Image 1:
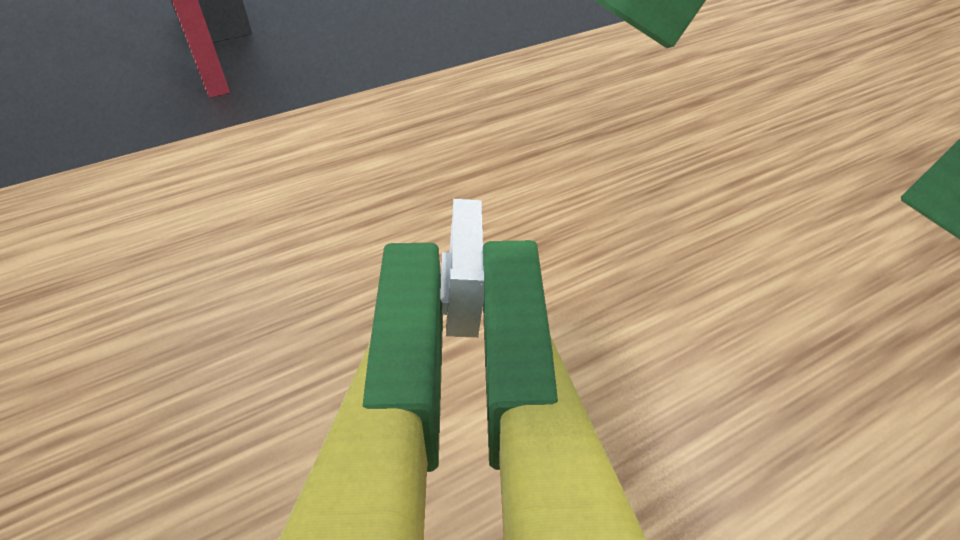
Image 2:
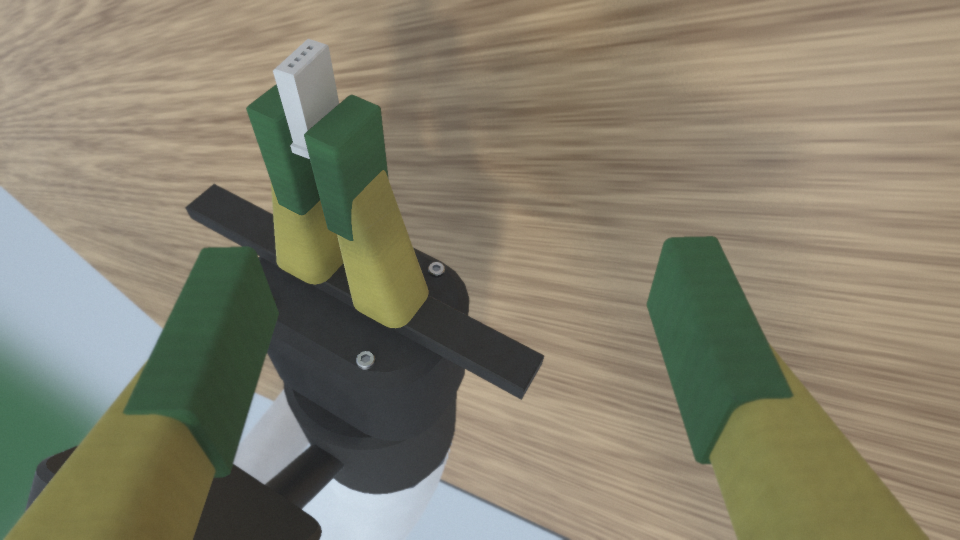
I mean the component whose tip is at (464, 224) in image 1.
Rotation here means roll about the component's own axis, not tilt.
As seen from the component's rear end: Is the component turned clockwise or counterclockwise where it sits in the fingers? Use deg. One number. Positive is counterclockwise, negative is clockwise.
-6
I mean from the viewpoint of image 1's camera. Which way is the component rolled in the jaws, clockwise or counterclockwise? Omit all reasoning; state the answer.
clockwise
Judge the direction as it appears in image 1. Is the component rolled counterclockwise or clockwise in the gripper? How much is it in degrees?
6 degrees clockwise
